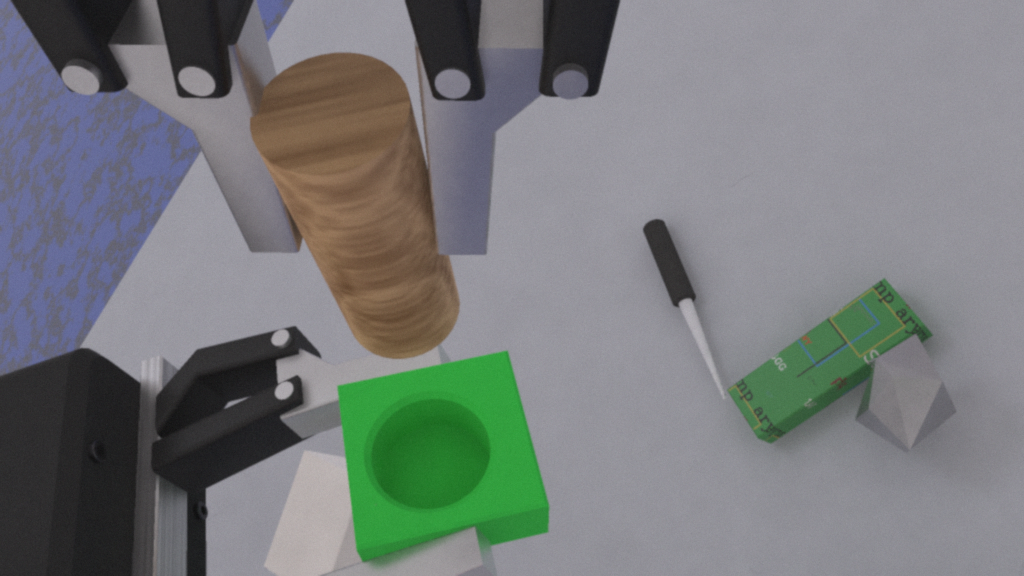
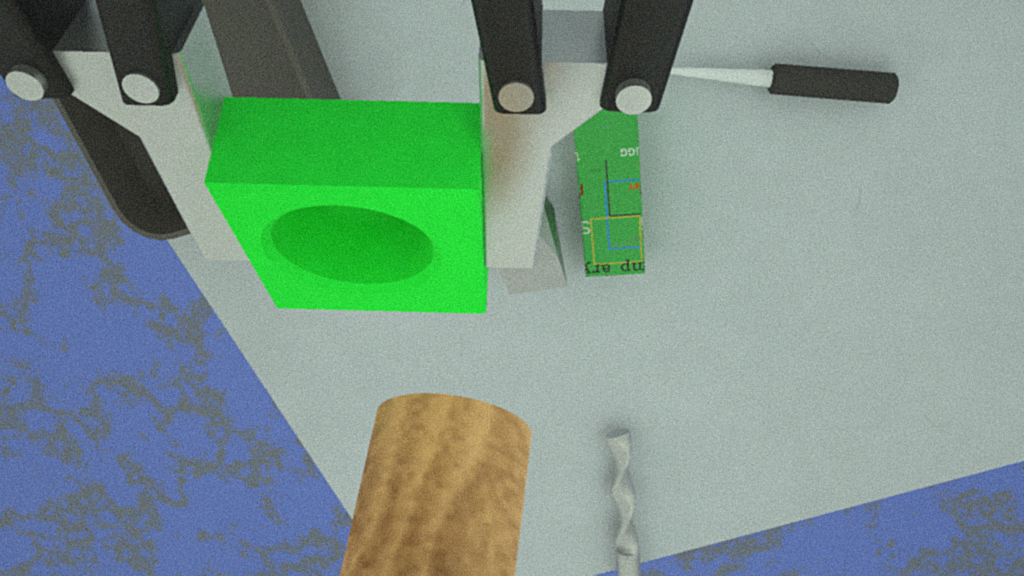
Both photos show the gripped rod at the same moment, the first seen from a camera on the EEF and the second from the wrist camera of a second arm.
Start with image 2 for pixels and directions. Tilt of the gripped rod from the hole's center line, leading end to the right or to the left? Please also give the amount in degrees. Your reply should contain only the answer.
6° right
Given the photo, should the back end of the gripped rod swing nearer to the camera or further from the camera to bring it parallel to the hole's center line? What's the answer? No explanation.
Further
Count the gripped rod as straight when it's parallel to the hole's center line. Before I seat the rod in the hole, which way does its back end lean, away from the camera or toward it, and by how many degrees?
Toward the camera, by 3 degrees.
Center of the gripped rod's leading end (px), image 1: (403, 307)
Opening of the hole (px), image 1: (430, 448)
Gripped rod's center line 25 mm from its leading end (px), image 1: (377, 237)
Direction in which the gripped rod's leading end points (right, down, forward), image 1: [0.07, 0.50, 0.86]
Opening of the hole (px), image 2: (352, 254)
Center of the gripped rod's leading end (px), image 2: (454, 426)
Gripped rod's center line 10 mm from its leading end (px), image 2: (442, 494)
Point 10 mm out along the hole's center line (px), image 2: (344, 311)
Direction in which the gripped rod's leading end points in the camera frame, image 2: [0.12, -0.85, 0.51]
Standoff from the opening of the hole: 27 mm
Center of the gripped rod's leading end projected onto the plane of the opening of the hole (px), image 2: (464, 258)
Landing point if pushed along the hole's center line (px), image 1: (419, 377)
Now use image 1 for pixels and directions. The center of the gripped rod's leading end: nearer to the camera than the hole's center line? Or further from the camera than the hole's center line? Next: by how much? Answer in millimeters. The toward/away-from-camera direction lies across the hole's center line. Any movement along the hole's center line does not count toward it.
18 mm further
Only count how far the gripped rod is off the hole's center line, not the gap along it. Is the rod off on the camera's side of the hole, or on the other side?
the other side
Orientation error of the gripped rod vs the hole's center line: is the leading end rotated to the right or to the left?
Right
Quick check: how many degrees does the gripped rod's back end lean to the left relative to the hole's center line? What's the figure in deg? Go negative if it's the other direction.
4
